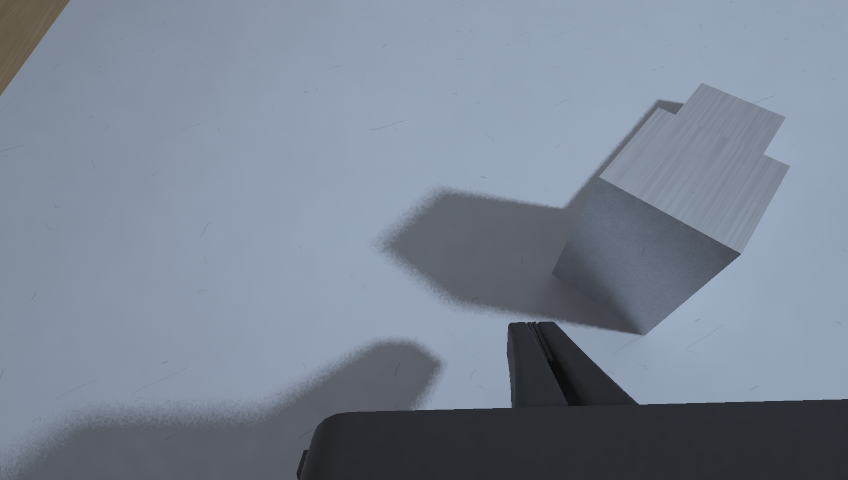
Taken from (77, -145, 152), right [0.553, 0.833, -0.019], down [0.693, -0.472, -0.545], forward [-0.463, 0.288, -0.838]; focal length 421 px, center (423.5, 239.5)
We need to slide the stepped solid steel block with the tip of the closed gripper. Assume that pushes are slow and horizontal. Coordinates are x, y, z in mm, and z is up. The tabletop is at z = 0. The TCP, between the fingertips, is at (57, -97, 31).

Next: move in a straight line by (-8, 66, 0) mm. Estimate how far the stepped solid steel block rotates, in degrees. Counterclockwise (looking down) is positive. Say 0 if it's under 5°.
0
